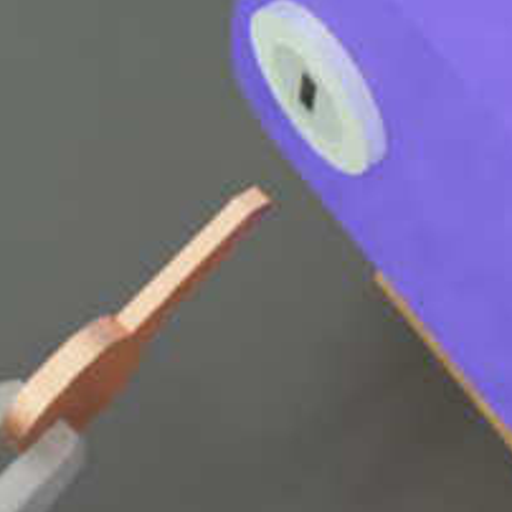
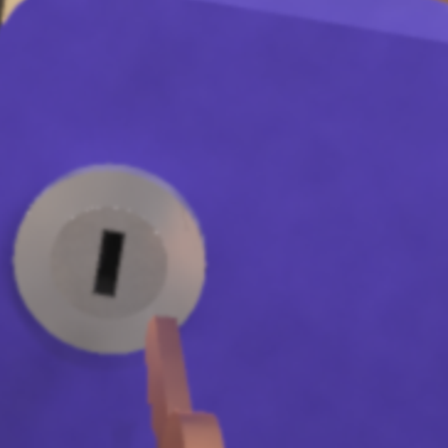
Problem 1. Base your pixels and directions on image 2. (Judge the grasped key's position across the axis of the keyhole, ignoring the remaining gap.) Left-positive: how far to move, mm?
7 mm

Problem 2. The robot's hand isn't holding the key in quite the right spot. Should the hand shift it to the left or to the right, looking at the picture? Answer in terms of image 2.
It should shift it to the left.

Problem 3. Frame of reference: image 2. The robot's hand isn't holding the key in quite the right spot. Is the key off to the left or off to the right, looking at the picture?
It's off to the right.

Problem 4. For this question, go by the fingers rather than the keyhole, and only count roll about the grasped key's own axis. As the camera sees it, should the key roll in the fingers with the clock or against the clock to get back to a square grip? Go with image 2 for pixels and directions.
against the clock

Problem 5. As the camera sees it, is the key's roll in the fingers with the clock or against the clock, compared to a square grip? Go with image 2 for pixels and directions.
with the clock

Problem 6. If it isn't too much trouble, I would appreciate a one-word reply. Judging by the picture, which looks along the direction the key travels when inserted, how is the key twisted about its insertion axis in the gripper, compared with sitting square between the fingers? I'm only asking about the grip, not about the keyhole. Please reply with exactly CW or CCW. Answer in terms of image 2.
CW

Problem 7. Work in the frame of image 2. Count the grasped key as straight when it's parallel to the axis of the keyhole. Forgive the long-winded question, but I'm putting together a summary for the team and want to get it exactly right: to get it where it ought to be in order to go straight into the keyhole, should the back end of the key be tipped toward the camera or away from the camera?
Toward

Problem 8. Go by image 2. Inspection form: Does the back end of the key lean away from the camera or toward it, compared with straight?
The back end leans 9° away from the camera.

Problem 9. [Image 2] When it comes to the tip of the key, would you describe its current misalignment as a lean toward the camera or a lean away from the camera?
Toward

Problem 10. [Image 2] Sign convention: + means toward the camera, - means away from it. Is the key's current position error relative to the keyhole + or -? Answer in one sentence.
The error is -.

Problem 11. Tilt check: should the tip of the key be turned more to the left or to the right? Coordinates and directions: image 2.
right

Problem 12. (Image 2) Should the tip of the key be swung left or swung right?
It should be swung right.

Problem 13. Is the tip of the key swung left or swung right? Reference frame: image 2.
It's swung left.
